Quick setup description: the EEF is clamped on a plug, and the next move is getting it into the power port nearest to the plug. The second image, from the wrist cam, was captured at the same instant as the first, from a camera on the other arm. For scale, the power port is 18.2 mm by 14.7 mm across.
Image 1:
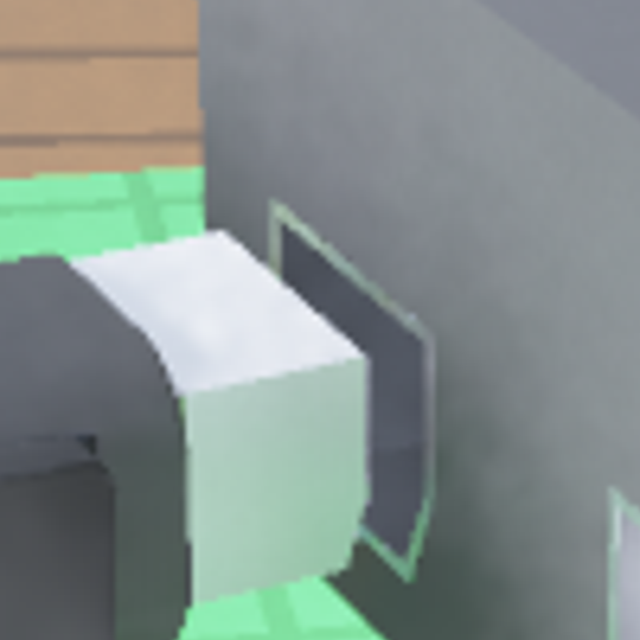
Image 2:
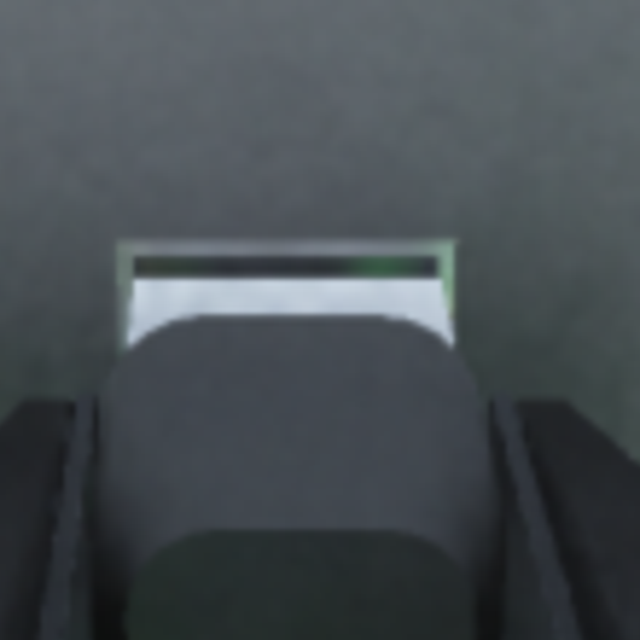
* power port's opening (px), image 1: (353, 399)
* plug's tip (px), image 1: (298, 408)
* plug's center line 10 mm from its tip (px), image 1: (131, 444)
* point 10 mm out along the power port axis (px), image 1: (187, 435)
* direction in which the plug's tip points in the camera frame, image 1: [0.84, -0.23, 0.49]
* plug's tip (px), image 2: (286, 388)
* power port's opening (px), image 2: (284, 369)
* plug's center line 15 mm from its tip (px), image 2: (291, 502)
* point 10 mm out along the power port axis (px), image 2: (288, 439)
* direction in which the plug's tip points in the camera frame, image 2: [0.00, -0.44, 0.90]
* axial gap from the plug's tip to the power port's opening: 0.33 cm
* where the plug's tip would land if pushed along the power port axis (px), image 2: (284, 366)
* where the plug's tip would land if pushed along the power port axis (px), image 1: (353, 396)

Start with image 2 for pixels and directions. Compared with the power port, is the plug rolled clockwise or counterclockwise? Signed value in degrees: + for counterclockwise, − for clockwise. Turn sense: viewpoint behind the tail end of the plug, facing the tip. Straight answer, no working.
0

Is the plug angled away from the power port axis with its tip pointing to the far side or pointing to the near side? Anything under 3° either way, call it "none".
none

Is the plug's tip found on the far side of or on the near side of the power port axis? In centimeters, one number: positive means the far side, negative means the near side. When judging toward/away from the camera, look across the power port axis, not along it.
-0.02
